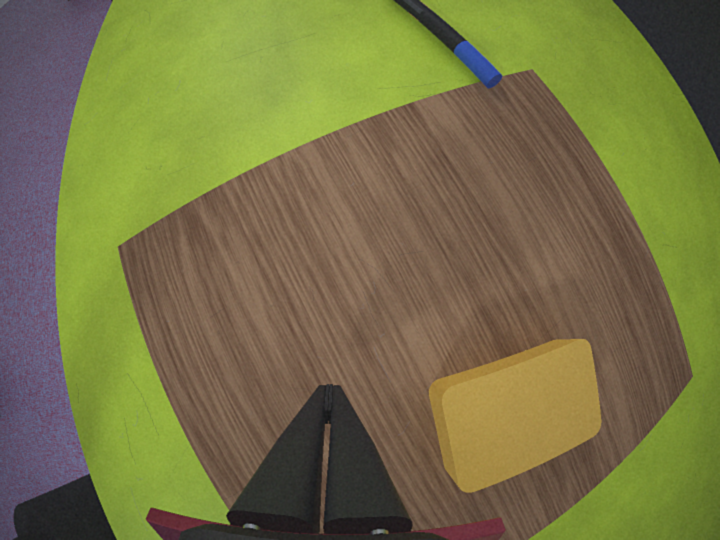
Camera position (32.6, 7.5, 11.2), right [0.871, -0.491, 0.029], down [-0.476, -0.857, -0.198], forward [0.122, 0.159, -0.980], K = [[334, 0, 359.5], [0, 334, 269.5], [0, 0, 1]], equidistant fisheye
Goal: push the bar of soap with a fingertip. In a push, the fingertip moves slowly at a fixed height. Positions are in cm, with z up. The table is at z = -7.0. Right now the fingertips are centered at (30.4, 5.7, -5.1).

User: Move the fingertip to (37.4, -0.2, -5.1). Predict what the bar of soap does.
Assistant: It slides along with almost no turn.
